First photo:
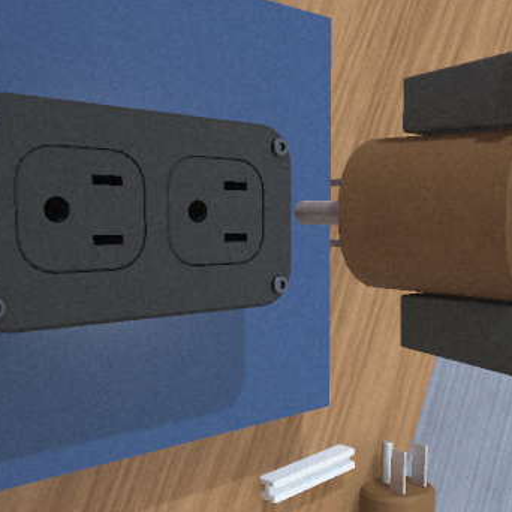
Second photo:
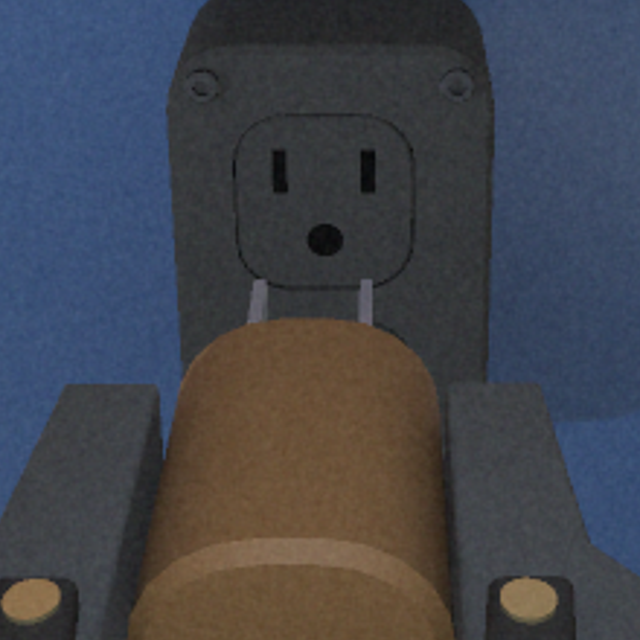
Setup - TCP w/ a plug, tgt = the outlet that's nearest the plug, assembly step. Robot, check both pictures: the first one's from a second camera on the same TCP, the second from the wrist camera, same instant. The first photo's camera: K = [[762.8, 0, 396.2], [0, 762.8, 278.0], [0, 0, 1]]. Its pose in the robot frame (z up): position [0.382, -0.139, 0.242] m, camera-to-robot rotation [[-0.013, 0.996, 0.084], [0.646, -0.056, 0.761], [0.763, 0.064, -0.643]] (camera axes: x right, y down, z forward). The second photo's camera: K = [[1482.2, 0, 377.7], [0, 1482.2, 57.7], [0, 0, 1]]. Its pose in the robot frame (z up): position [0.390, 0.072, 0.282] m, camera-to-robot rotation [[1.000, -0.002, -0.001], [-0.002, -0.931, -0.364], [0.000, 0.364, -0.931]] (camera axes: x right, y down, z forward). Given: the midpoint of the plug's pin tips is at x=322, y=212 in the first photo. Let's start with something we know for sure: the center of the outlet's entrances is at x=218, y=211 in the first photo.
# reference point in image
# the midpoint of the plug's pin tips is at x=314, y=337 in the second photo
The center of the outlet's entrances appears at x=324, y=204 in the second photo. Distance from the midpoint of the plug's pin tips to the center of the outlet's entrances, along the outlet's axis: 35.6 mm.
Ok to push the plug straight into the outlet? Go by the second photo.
Yes. It's lined up and straight, so slide it straight in.
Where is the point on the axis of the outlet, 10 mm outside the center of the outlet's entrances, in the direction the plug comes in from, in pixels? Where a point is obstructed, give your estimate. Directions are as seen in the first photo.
x=244, y=211
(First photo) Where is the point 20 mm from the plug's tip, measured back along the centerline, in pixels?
x=394, y=213
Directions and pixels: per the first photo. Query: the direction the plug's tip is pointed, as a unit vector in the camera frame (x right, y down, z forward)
[-0.77, -0.07, 0.64]
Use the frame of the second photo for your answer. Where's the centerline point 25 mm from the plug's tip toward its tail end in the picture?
x=305, y=463
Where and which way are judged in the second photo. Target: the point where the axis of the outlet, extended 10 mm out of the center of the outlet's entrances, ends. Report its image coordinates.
x=322, y=237
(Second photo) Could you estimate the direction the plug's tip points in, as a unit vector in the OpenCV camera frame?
[0.00, -0.36, 0.93]
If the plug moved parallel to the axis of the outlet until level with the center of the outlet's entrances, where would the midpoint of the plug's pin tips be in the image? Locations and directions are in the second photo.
x=324, y=204
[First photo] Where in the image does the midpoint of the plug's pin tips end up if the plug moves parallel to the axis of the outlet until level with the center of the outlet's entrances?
x=218, y=211
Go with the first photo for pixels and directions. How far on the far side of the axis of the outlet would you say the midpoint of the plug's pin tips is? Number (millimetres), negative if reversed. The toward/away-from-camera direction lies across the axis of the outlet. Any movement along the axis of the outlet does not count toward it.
0.0
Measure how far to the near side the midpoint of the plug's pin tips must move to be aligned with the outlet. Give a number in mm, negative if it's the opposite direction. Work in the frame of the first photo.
0.0
